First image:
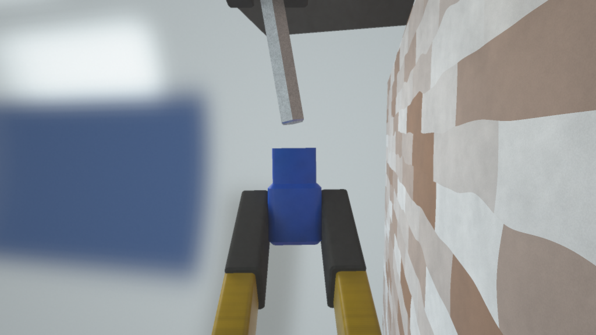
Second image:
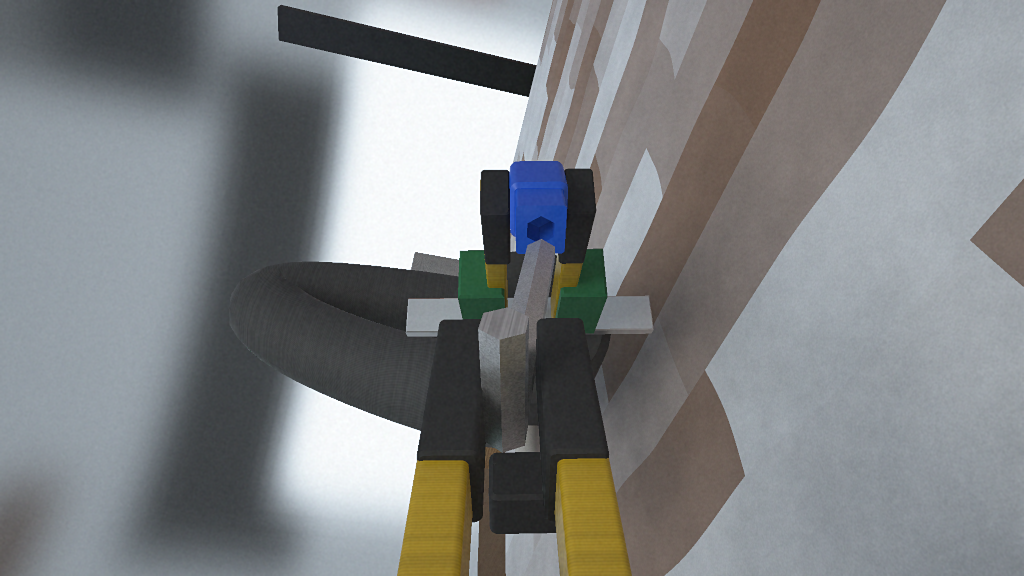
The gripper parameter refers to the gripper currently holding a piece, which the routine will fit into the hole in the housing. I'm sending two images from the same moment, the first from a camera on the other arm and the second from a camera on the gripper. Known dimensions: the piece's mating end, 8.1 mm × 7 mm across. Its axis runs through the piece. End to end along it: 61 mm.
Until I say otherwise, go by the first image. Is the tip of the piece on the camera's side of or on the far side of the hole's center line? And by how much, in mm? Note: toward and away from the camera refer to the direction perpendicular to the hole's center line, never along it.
Camera's side, 2.0 mm
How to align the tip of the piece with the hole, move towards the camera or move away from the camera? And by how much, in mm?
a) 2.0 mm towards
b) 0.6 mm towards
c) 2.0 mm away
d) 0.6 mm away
c
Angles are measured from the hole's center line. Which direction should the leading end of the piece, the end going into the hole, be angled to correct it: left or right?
left
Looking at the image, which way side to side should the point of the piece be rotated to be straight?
Left
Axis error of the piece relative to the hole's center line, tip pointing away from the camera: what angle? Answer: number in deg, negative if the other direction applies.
0
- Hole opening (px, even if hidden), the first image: (294, 148)
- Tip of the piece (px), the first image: (293, 122)
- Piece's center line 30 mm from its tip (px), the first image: (276, 27)
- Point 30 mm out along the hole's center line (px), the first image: (292, 54)
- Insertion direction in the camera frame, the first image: [0.01, 1.00, 0.02]
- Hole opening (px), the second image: (540, 230)
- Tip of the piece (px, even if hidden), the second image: (541, 252)
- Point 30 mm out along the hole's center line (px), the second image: (548, 294)
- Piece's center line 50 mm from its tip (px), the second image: (512, 388)
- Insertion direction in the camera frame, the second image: [-0.01, -0.56, 0.83]
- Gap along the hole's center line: 8.0 mm
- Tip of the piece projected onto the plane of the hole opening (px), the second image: (539, 236)
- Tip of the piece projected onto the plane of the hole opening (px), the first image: (293, 148)
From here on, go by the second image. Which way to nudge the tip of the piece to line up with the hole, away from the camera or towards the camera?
Towards
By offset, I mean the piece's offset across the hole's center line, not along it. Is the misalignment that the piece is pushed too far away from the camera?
Yes
